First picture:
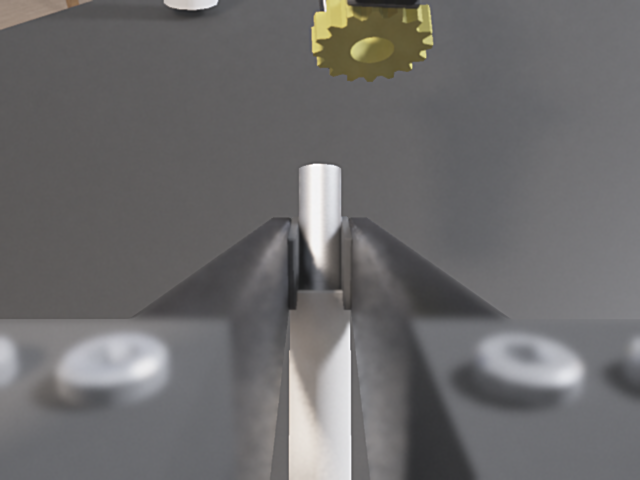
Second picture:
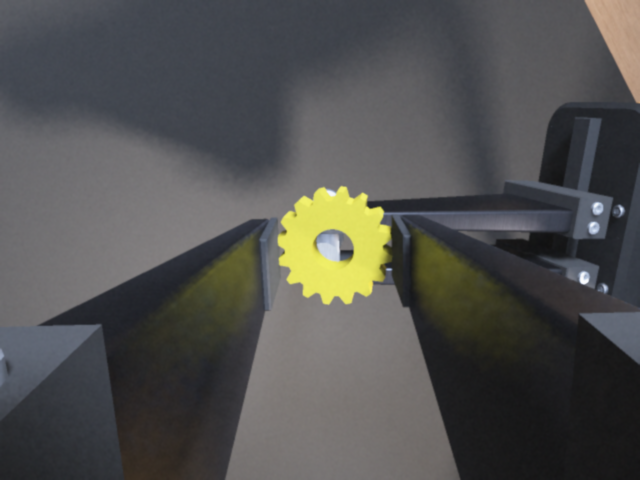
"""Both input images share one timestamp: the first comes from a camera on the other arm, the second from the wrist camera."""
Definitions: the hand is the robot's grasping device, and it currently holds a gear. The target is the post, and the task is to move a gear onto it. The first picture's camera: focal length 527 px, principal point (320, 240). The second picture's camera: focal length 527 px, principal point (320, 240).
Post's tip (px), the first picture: (320, 169)
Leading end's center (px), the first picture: (372, 50)
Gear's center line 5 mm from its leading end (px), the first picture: (371, 33)
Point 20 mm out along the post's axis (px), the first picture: (320, 96)
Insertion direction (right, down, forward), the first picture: [0.00, 0.99, -0.10]
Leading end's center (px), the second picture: (336, 241)
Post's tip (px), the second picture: (323, 258)
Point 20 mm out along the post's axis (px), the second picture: (322, 276)
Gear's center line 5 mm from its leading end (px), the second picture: (334, 246)
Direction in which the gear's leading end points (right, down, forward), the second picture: [0.16, -0.26, 0.95]
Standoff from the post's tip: 31.1 mm
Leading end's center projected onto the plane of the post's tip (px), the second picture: (335, 219)
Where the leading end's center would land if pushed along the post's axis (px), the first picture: (373, 166)
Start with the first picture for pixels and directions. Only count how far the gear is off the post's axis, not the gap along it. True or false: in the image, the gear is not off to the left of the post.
True
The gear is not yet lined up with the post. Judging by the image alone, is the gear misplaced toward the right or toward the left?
Toward the right
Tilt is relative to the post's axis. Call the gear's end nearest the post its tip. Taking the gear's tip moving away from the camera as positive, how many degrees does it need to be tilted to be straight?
7.5°
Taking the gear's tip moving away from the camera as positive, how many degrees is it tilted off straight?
-7.5°
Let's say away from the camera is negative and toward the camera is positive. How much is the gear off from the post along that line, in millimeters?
+2.4 mm
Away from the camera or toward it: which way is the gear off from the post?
toward
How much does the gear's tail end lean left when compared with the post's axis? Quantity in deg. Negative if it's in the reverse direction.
2.8
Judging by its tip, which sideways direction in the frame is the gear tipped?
Right
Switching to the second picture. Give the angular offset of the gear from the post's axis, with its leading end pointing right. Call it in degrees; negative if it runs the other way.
7.8
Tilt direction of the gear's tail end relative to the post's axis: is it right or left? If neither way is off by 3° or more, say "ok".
Left
